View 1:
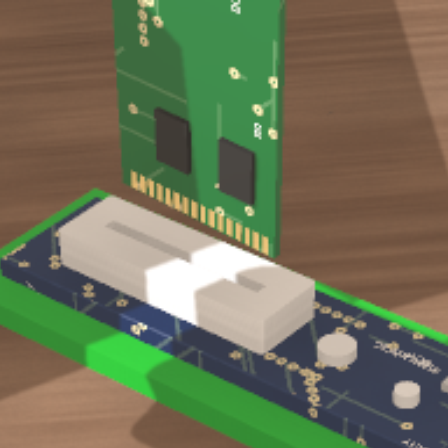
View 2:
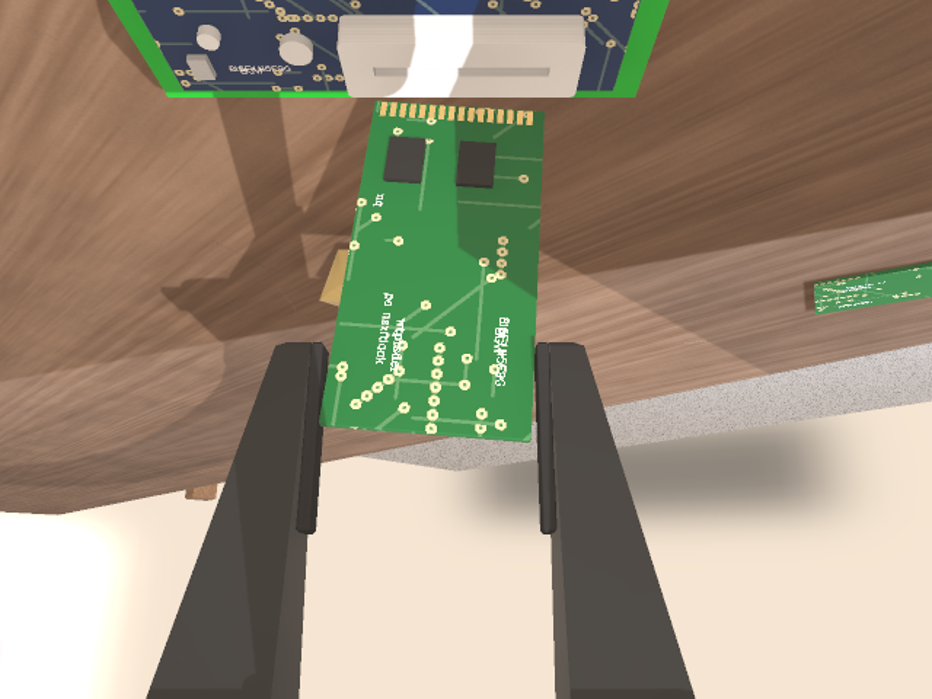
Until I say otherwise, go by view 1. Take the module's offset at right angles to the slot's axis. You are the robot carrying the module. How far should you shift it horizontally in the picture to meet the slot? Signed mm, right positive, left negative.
-3 mm

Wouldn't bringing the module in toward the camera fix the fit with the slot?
Yes

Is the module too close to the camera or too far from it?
Too far

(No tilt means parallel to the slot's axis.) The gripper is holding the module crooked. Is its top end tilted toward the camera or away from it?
toward

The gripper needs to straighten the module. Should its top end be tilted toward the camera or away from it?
away

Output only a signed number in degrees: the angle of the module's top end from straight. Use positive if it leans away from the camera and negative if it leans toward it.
-7
